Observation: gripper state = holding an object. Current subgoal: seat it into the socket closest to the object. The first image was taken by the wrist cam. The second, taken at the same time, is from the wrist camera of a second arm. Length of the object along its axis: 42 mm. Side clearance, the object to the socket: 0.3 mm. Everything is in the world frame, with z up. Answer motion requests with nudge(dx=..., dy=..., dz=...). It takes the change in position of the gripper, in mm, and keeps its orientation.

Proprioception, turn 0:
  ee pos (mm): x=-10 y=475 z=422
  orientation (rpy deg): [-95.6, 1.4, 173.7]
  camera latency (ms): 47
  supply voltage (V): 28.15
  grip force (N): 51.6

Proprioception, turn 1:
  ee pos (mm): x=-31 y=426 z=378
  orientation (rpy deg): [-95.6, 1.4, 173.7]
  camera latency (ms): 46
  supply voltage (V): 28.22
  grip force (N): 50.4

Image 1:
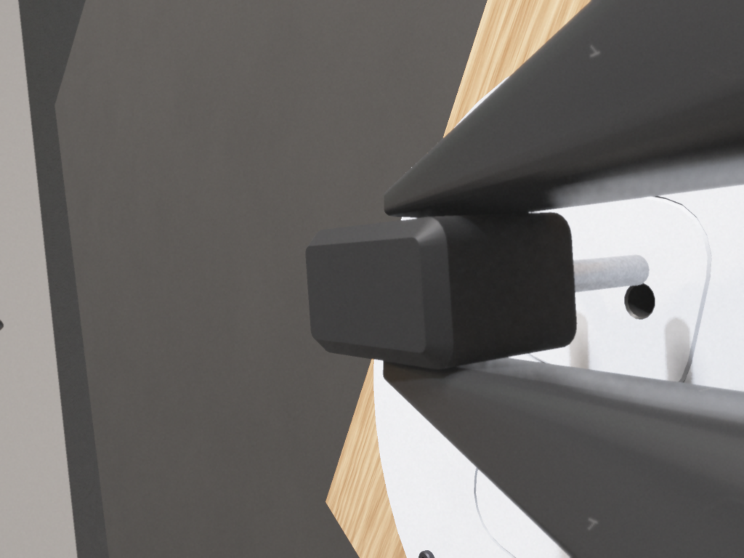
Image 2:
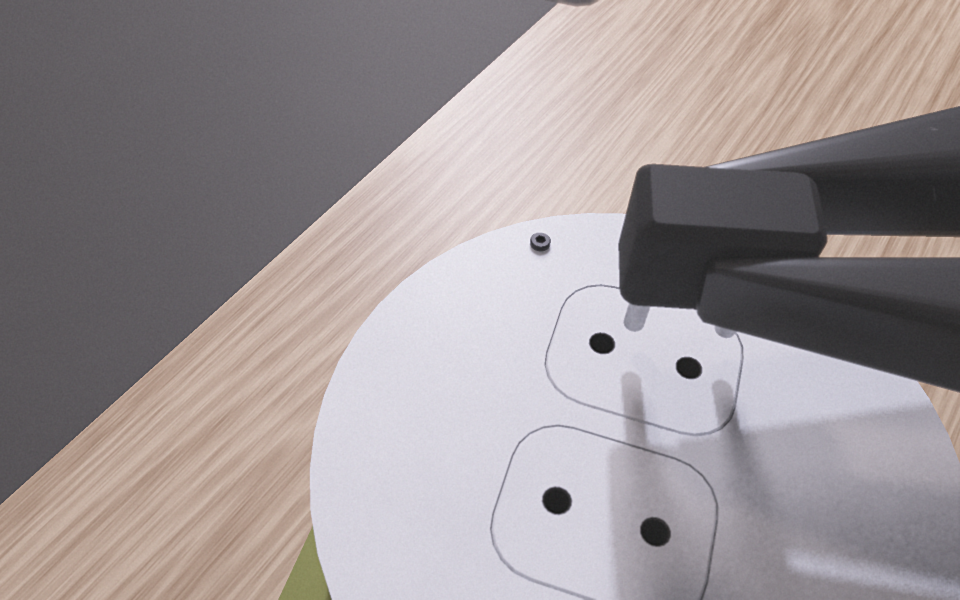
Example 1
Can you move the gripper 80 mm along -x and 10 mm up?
nudge(dx=-80, dy=0, dz=10)

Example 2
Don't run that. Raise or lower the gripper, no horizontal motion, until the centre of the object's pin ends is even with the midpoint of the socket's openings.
nudge(dx=0, dy=0, dz=-8)
